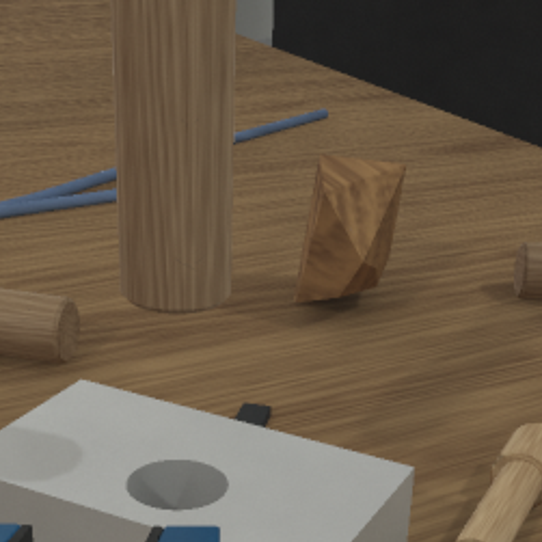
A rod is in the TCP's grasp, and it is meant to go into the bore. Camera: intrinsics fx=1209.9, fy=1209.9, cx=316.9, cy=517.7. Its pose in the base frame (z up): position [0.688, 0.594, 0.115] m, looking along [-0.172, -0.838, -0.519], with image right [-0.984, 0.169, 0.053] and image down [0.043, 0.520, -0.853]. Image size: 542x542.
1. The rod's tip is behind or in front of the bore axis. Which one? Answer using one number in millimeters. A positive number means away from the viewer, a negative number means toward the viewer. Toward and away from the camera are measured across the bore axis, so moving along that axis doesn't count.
0
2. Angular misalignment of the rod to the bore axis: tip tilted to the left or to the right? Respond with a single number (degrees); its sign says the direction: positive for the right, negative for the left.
0.0
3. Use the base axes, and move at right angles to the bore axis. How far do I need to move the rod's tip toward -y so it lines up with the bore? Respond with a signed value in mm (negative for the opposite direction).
0
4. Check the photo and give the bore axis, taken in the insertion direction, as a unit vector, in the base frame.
[0.00, 0.00, -1.00]
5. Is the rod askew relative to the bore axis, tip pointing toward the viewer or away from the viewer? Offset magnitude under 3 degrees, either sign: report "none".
none
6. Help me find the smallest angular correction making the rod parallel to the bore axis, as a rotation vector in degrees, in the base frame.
[0, 0, 0]
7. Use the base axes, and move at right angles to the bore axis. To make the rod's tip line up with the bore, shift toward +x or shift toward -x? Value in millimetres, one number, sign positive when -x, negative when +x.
0
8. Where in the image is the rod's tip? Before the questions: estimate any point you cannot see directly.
x=175, y=295
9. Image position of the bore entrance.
x=177, y=484
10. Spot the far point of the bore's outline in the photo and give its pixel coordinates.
x=177, y=459
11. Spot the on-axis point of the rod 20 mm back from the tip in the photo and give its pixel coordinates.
x=175, y=187
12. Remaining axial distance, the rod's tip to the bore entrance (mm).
40 mm
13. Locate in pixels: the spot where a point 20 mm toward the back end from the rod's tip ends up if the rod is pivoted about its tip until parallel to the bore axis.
x=175, y=187
